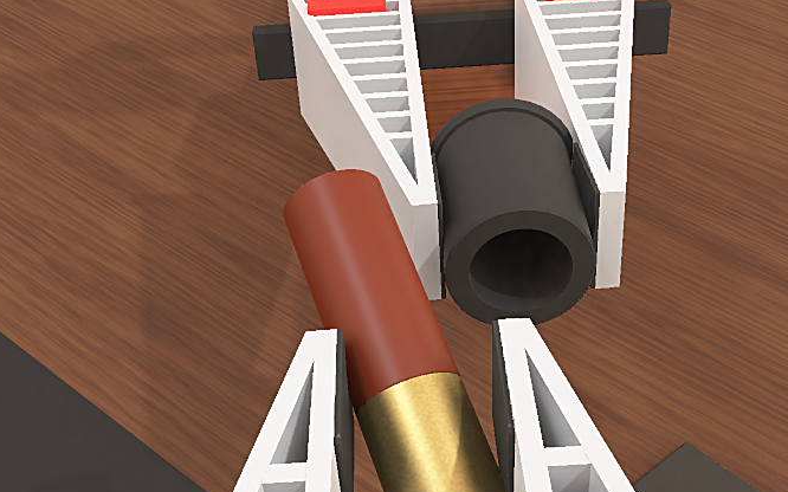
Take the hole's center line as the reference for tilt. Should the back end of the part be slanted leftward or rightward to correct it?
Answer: It should be slanted leftward.
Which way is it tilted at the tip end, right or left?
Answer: left
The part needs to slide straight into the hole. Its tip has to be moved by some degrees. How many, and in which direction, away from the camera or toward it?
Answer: 25 degrees, away from the camera.
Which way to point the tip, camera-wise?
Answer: Away from the camera.
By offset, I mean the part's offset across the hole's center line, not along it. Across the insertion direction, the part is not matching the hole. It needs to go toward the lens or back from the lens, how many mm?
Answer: Back from the lens, 18.1 mm.
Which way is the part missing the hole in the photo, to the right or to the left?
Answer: It's missing it to the left.
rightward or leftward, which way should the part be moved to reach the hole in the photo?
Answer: rightward
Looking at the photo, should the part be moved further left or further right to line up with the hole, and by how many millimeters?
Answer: Further right, 26.6 mm
